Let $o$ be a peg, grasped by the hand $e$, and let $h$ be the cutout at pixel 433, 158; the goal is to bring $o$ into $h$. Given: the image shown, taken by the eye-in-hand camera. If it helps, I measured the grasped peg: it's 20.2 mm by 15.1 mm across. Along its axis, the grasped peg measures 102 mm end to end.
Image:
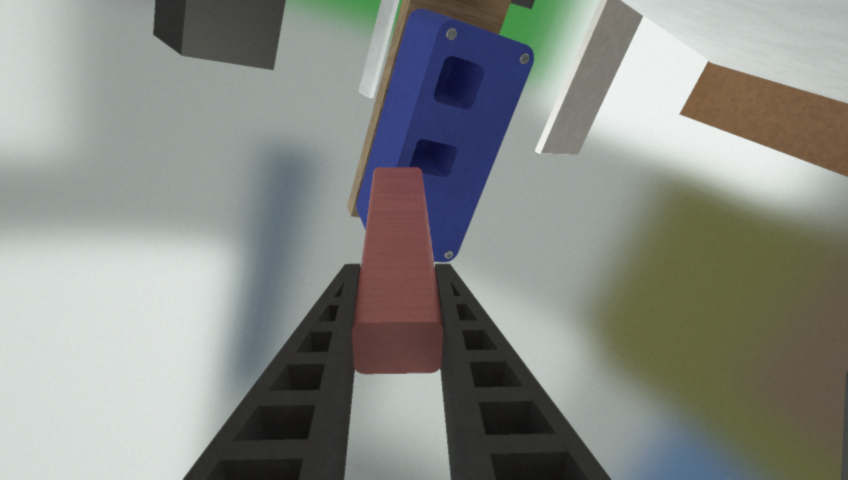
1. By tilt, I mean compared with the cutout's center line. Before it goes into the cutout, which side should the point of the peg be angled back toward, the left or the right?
It should be angled back toward the left.
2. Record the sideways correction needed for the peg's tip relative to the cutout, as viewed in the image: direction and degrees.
Left, 15°
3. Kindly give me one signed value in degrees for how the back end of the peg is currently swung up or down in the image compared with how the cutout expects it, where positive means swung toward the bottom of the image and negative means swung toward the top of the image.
-4°
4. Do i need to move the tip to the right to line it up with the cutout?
yes
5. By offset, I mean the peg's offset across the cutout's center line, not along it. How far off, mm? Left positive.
21 mm
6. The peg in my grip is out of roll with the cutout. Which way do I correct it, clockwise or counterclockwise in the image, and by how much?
Clockwise, by 16°.
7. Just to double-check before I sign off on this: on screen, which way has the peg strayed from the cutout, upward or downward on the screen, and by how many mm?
Downward, 4 mm
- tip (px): (397, 184)
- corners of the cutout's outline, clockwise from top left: (418, 137), (459, 147), (448, 178), (407, 170)
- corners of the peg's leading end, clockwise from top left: (373, 167), (422, 167), (421, 201), (374, 201)
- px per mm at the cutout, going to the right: 2.1
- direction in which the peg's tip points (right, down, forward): [-0.05, -0.46, 0.89]
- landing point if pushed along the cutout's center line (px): (389, 171)
